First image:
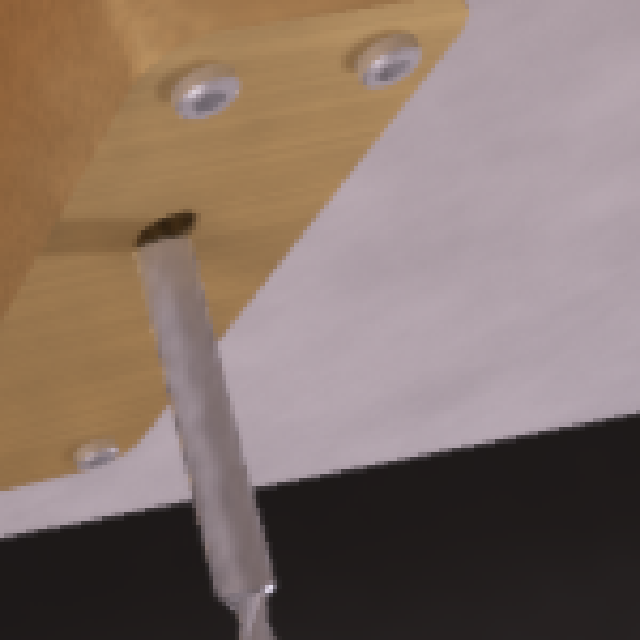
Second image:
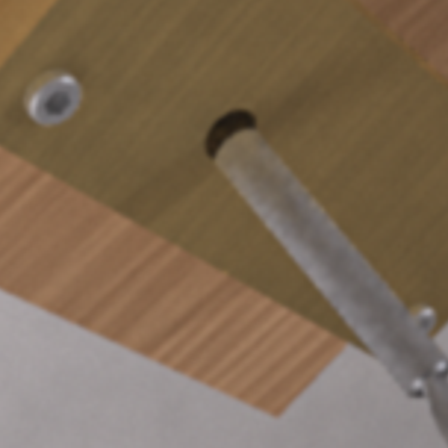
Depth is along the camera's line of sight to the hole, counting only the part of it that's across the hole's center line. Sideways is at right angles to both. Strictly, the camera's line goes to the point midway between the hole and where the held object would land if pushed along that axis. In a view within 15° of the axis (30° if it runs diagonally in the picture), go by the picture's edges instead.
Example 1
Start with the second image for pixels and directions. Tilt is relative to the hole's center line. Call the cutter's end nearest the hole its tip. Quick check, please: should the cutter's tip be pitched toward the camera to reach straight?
No

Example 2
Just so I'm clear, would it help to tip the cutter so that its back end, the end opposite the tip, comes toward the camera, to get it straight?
Yes

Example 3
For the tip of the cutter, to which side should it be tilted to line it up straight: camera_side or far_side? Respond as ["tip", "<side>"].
["tip", "far_side"]
